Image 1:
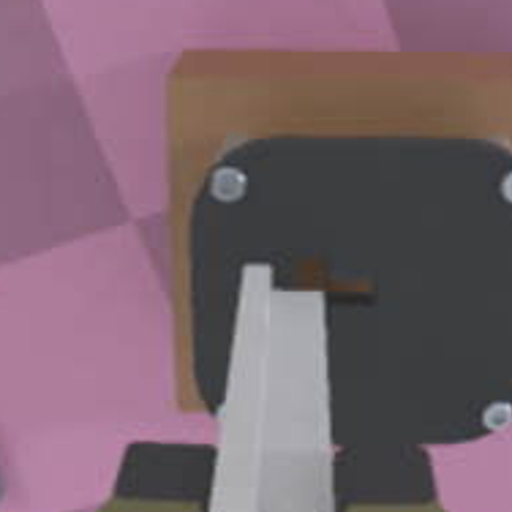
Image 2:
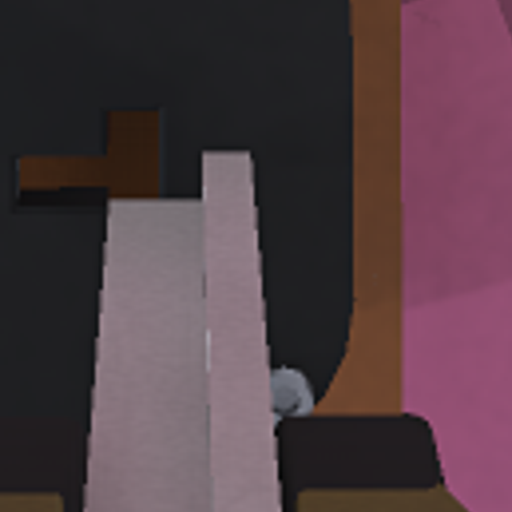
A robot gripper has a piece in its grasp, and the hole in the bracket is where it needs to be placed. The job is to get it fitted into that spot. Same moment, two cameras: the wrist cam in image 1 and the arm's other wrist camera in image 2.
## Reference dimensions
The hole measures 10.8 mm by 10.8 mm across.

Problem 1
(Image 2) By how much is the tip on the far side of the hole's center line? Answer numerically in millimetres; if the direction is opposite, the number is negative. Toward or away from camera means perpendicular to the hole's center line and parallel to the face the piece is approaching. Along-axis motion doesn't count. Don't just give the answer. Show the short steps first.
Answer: Image 2: tip at (180, 220), hole at (87, 183)
Image 1: tip at (283, 300), hole at (334, 293)
Let g be the gap along the axis, d the offset away from image 2's camera, and s the offset to the right in image 2
s ≈ 7.1 mm
In image 2 it looks 2.0 mm out along the axis: 0.31 g + 0.95 d - 0.05 s = 2.0
In image 1 it looks 0.5 mm out along the axis: 0.41 g - 0.91 d - 0.12 s = 0.5
Solving: g = 5.1 mm, d = 0.8 mm
Answer: 0.8
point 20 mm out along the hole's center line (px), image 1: (339, 359)
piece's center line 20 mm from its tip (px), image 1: (281, 369)
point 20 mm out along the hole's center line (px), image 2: (77, 279)
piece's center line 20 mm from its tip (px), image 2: (180, 326)
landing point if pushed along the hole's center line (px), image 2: (179, 197)
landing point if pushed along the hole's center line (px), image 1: (284, 285)
